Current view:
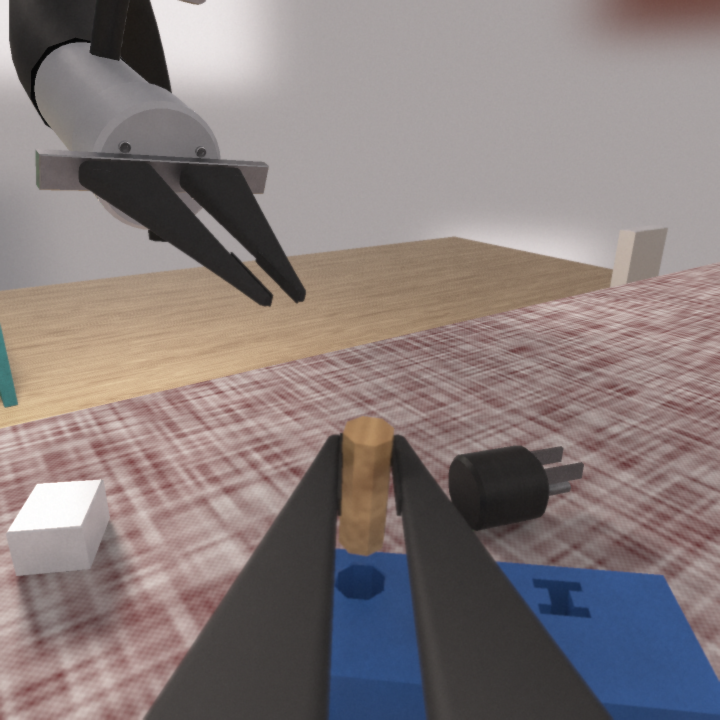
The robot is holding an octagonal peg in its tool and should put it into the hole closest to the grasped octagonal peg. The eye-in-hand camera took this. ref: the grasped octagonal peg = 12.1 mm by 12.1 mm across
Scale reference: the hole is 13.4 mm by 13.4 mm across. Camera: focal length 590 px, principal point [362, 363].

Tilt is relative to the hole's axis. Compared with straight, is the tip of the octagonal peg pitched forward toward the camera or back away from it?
The tip is pitched back away from the camera.
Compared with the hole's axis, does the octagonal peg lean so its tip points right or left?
left
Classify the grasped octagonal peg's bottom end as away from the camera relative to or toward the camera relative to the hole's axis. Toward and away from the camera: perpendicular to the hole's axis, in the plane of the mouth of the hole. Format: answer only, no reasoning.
away
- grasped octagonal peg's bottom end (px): [361, 538]
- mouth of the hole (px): [360, 580]
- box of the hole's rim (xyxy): [335, 563, 384, 598]
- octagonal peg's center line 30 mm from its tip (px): [367, 451]
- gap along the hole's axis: 10.8 mm
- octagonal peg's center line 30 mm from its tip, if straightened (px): [363, 443]
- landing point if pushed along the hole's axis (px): [361, 569]
